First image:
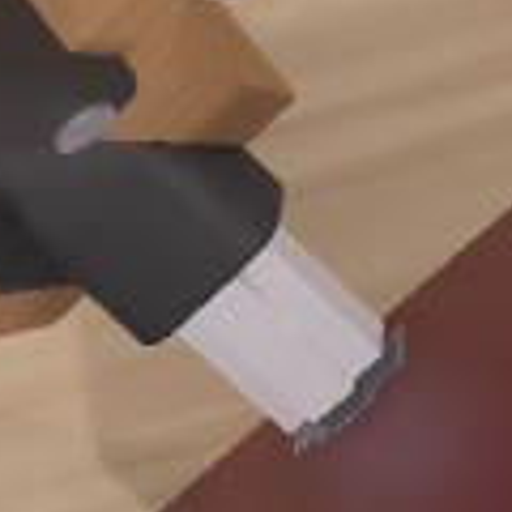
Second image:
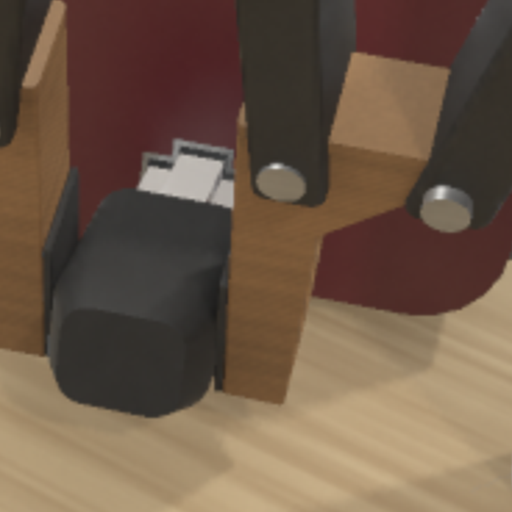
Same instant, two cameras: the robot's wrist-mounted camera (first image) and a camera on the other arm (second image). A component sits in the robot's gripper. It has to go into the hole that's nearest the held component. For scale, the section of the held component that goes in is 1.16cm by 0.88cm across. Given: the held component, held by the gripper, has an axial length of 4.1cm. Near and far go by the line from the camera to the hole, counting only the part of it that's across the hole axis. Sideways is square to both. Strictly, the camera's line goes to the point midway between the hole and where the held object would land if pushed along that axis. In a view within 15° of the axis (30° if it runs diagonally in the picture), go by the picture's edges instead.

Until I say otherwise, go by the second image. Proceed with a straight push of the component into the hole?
Yes. It's lined up and straight, so slide it straight in.
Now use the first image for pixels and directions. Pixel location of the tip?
(338, 379)
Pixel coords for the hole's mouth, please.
(349, 388)
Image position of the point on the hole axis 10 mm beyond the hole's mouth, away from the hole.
(271, 315)
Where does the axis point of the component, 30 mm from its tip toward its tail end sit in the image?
(94, 152)
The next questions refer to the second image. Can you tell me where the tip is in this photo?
(196, 201)
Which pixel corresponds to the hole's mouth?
(197, 196)
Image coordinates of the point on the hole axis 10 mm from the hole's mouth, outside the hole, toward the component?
(180, 231)
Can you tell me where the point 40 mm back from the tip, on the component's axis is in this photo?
(122, 358)
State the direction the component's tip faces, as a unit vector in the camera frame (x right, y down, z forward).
[0.25, -0.41, 0.88]
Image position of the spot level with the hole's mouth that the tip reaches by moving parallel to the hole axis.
(198, 196)
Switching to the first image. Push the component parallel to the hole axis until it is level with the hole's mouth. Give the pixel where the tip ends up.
(348, 389)
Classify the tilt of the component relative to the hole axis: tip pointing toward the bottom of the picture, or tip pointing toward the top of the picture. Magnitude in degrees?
Up, 0.2°
